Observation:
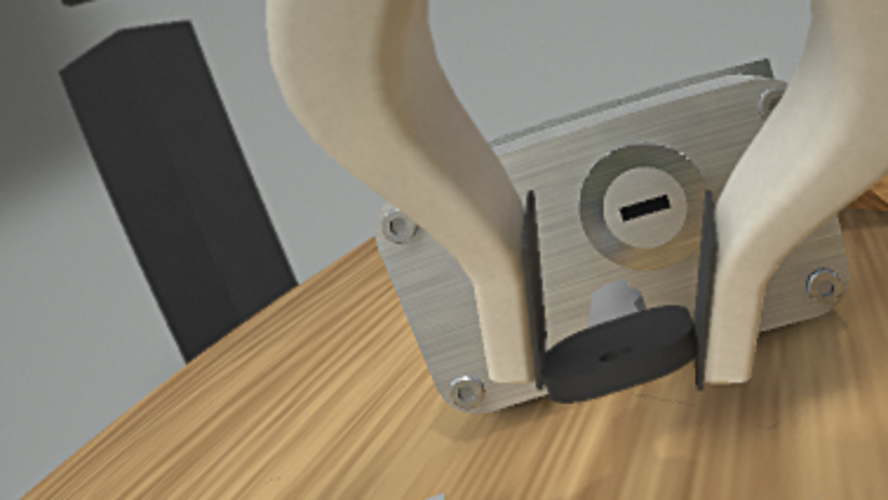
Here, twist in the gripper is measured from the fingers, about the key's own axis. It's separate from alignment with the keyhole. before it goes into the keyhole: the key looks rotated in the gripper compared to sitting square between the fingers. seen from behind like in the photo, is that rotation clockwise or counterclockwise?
counterclockwise
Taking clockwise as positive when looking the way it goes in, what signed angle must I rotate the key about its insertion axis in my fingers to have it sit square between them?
19°
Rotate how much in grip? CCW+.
-19°
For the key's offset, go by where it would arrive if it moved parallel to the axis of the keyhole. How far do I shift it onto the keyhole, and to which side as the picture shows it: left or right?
4 mm to the right
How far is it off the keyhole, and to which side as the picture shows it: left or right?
4 mm to the left
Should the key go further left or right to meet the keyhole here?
right
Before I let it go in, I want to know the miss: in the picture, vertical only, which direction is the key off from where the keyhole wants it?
Down
